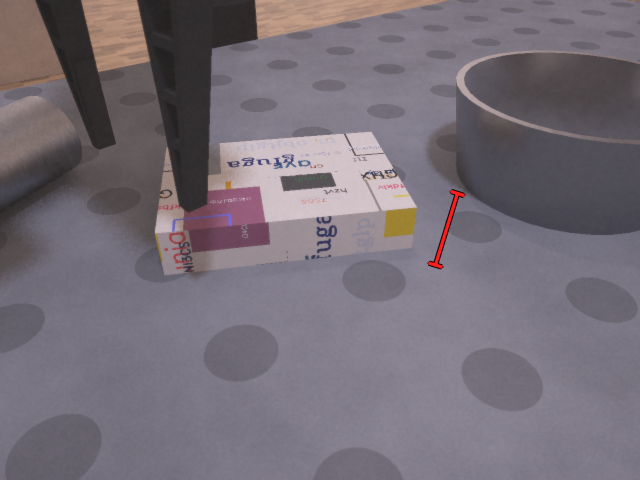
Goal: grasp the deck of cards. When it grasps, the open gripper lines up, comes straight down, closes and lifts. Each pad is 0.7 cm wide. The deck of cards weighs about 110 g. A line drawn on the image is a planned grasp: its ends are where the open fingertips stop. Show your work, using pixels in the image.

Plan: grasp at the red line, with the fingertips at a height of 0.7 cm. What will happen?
Open fingertips: [435, 265] and [457, 193]
Way in: a finger hits the pan at [483, 107].
Answer: A finger hits the pan on the way in.
